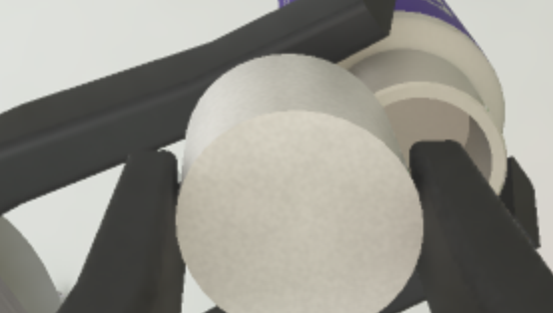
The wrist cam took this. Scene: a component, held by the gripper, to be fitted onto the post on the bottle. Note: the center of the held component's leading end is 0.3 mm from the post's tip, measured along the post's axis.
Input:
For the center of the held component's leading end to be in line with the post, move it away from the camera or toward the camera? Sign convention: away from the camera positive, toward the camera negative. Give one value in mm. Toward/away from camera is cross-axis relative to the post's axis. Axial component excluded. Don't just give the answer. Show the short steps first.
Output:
Leading end at [288, 152], post at [419, 163]
Gap along the axis ≈ 0.3 mm
Pushed straight on, it lands at [288, 151]
Its miss has a component of 39.9 px toward the camera
Scale that way ≈ 7.02 px/mm
Offset = 39.9 / 7.02 = 5.7 mm
Final answer: +5.7
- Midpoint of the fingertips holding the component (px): [294, 210]
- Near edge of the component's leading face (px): [261, 56]
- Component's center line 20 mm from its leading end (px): [297, 223]
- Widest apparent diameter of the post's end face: 168 px
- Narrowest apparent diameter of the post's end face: 151 px
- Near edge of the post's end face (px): [400, 88]
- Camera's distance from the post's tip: 14.2 cm
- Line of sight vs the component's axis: 24°
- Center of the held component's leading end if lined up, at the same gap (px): [420, 164]
